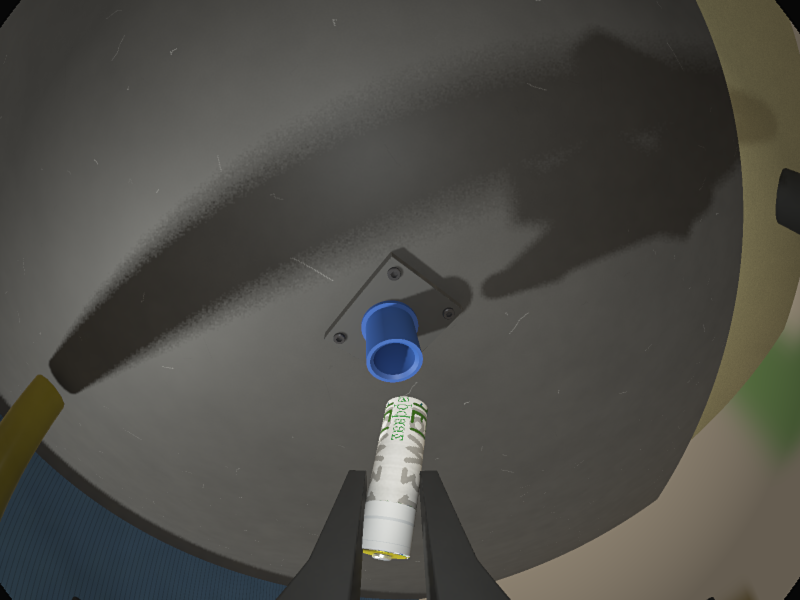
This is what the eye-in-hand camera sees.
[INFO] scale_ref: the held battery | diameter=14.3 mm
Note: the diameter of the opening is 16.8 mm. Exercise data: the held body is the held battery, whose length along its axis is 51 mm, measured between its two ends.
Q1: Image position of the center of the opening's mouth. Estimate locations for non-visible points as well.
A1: [394, 361]

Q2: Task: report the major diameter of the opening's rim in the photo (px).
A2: 42 px

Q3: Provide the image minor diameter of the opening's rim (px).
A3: 32 px

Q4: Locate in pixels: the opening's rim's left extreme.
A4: [374, 364]

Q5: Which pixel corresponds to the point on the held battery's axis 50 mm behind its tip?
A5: [382, 554]

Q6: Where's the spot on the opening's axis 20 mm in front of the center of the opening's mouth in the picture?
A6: [400, 398]

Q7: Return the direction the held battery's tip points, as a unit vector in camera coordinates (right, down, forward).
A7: [0.14, -0.58, 0.80]

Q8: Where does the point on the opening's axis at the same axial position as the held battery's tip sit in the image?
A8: [401, 405]

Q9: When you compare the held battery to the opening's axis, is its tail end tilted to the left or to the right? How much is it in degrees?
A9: Left, 15°

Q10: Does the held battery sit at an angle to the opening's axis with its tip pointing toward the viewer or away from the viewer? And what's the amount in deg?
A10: Toward, 5°

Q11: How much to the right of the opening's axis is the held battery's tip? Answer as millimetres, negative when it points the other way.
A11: 1.9

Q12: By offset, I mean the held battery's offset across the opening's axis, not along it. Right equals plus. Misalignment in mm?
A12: 1.9 mm

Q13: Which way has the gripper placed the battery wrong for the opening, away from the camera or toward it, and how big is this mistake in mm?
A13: Away from the camera, 1.6 mm.

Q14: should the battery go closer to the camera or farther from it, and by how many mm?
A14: closer to the camera, 1.6 mm
